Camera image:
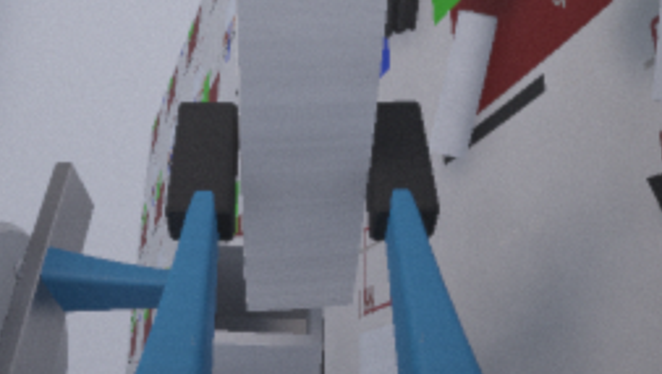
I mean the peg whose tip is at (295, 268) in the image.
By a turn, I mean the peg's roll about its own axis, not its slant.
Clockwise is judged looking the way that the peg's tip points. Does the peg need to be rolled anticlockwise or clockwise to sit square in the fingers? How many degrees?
clockwise, 4°
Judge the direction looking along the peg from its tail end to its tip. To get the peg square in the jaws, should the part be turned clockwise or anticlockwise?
clockwise
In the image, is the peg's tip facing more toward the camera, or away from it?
away
